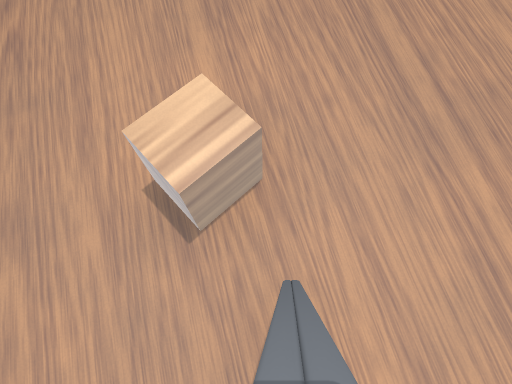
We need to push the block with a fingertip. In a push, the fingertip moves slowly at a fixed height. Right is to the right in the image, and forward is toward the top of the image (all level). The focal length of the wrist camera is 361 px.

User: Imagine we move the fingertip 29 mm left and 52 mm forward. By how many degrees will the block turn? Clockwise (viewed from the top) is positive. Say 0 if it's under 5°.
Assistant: -20

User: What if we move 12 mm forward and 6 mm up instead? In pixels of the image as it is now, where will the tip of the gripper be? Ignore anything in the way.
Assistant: (290, 253)
